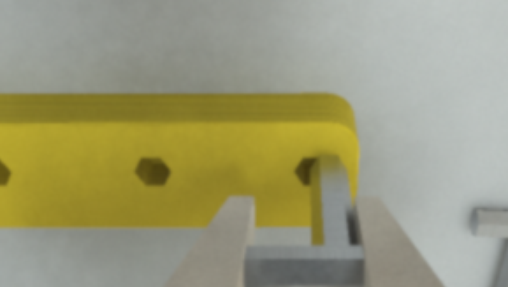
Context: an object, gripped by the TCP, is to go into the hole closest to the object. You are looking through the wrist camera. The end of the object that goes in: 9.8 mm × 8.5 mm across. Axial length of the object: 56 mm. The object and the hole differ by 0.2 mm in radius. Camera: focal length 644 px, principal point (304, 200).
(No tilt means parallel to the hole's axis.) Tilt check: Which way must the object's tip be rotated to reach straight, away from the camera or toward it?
The tip must be rotated 8° toward the camera.
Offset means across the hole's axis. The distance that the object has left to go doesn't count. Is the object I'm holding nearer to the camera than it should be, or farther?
It's nearer than it should be.
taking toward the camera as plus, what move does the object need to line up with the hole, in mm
-3 mm
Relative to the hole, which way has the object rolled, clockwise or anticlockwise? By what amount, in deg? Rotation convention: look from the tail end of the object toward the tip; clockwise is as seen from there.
0°
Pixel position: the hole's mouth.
(312, 171)
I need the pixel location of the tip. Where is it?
(328, 168)
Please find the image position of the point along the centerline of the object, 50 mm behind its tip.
(337, 268)
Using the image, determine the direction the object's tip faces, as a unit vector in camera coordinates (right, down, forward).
[0.00, -0.44, 0.90]
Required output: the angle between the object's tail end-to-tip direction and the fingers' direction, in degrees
0°
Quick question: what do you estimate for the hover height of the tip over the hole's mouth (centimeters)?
0.4 cm
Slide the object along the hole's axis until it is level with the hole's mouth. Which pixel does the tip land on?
(327, 161)
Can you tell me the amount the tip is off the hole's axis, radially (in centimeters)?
0.5 cm
